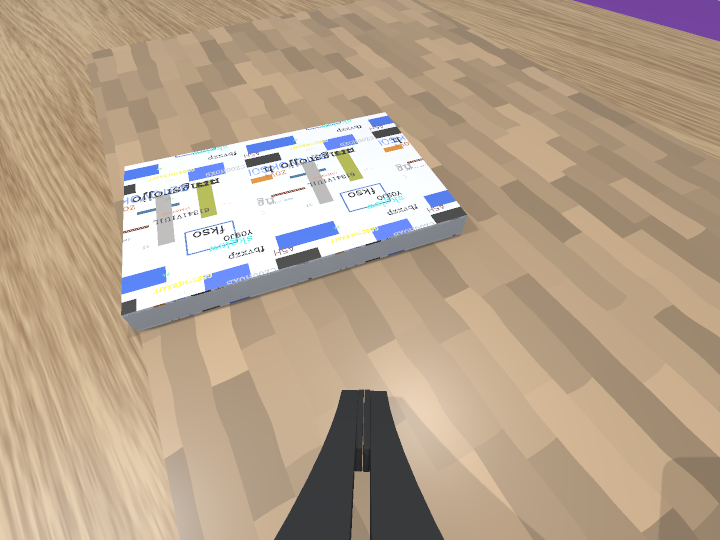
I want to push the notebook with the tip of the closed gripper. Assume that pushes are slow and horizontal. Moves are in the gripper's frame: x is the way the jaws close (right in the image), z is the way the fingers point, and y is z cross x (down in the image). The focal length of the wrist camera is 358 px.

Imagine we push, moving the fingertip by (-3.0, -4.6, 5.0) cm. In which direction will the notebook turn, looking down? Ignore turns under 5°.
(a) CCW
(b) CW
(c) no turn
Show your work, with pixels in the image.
The push goes from (364, 399) to (299, 239).
In the image, it goes mostly up.
The center of mass is at (287, 199).
The push's line passes through the center of mass.
Pushing up, through the center of mass, slides it with almost no turn.
Answer: c
